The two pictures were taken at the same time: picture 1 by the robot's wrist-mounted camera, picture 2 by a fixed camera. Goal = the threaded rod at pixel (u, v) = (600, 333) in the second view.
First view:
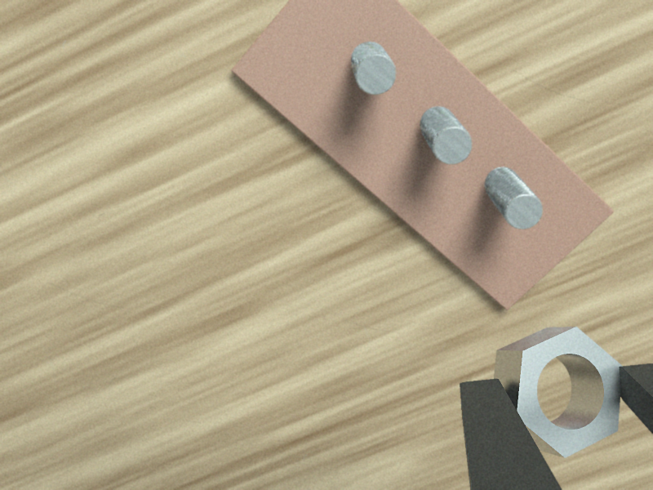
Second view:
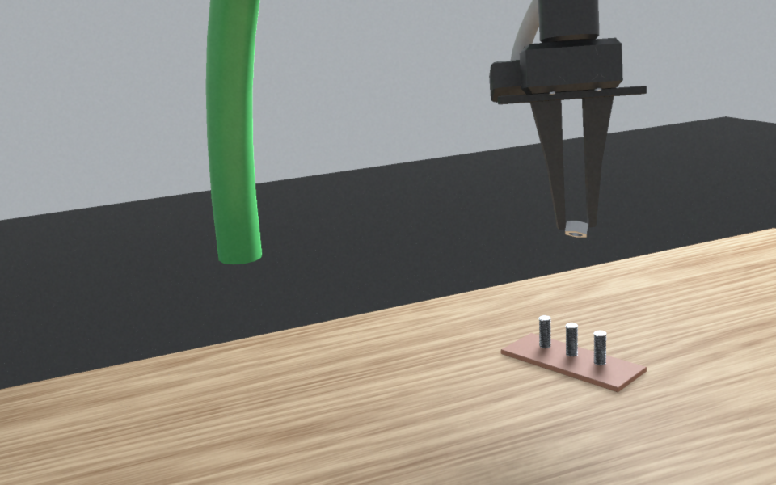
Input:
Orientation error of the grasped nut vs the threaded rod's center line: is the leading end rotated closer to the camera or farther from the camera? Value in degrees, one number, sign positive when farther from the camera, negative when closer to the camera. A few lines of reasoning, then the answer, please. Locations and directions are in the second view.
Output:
If it were straight, the grasped nut would be seen about 73° from end-on
It's seen about 103° from end-on
Its rear end leans 103 - 73 = 30° farther from the camera, so its leading end points closer to the camera
Final answer: -30
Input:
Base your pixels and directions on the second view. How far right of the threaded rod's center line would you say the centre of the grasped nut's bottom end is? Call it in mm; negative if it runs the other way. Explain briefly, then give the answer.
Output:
Leading end at (575, 234), threaded rod at (600, 333)
Gap along the axis ≈ 82.4 mm
Pushed straight on, it lands at (575, 333)
Its miss has a component of 24.9 px left
Scale that way ≈ 1.3 px/mm
Offset = 24.9 / 1.3 = 19.2 mm
Final answer: -19.2
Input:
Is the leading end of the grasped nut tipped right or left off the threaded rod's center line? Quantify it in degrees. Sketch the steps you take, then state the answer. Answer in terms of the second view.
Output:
Leading end at (575, 234)
10 mm back along its center line: (577, 221)
If it were straight, that would be at (575, 221)
The difference has a component of 1.8 px right
At about 1.35 px/mm, that's 1.8 / 1.35 = 1.3 mm
Its rear end leans asin(1.3 / 10) = 7° that way, so its leading end points left
Final answer: 7° left
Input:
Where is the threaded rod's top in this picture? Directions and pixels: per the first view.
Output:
(524, 212)
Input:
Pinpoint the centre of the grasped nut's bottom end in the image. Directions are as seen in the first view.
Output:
(540, 387)
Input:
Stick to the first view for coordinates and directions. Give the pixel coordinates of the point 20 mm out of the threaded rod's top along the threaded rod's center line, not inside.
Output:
(547, 240)
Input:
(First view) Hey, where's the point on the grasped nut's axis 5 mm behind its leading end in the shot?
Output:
(557, 389)
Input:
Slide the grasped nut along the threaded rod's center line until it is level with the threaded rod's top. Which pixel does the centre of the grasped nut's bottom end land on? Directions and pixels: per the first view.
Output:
(449, 211)
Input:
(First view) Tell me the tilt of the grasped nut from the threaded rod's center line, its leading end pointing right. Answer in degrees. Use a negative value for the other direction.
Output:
-13
